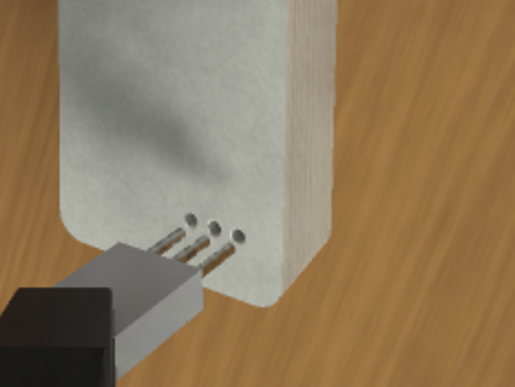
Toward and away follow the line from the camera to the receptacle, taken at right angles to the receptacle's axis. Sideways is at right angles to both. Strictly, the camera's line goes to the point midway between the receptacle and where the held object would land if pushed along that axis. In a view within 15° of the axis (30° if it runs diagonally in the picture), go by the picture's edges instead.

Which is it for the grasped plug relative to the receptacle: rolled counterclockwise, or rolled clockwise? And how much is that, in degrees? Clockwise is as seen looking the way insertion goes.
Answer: 4 degrees counterclockwise
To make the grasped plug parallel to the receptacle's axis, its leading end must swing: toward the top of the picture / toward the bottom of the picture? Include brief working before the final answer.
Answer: Leading end at [205, 240]
10 mm back along its center line: [156, 277]
If it were straight, that would be at [160, 284]
The difference has a component of 8.2 px toward the top of the picture
At about 9.46 px/mm, that's 8.2 / 9.46 = 0.9 mm
Its tail end leans asin(0.9 / 10) = 5° that way, so its leading end points toward the bottom of the picture
=> Up
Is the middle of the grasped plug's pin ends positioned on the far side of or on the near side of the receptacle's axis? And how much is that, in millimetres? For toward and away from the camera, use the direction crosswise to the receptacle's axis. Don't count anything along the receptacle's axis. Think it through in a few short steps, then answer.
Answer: Leading end at [205, 240], receptacle at [213, 228]
Gap along the axis ≈ 9.3 mm
Pushed straight in, it lands at [242, 204]
Its miss has a component of 37.8 px to the near side
Scale that way ≈ 6.17 px/mm
Offset = 37.8 / 6.17 = 6.1 mm
=> 6.1 mm to the near side
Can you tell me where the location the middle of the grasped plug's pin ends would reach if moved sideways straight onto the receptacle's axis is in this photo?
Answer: [175, 265]
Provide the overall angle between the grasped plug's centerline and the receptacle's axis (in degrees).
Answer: 5
